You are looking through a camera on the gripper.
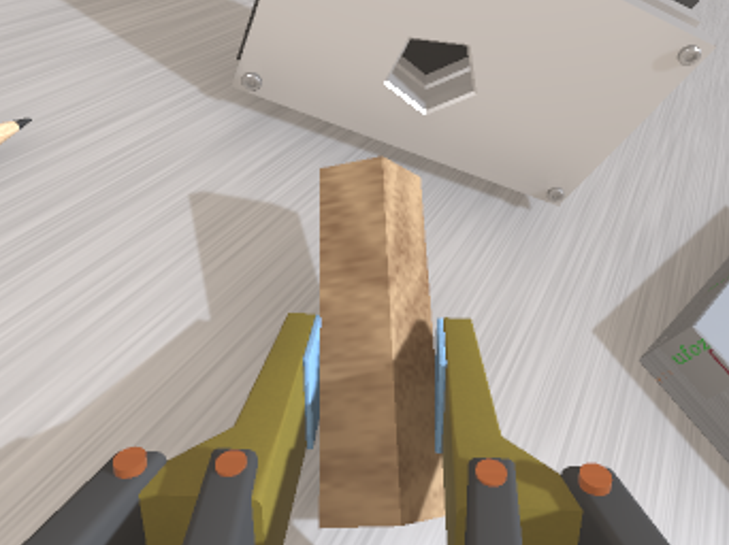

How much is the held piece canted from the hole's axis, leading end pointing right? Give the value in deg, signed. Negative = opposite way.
-6

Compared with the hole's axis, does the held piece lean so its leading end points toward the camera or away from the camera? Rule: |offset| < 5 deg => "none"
Toward

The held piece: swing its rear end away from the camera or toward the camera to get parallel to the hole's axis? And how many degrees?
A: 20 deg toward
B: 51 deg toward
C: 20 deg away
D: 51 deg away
A

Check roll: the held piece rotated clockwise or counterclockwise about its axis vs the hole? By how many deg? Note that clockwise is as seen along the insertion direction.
25 deg counterclockwise

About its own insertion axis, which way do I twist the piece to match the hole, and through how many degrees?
Clockwise, through 25 degrees.

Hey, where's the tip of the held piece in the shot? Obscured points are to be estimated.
x=366, y=179

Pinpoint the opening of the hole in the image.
x=432, y=76

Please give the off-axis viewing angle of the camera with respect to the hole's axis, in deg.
35

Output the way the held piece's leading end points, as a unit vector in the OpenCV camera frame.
[-0.06, -0.90, 0.43]

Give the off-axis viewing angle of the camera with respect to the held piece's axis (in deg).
65

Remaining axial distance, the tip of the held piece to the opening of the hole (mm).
46.2 mm

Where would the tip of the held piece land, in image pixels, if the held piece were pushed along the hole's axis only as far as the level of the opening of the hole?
x=377, y=75
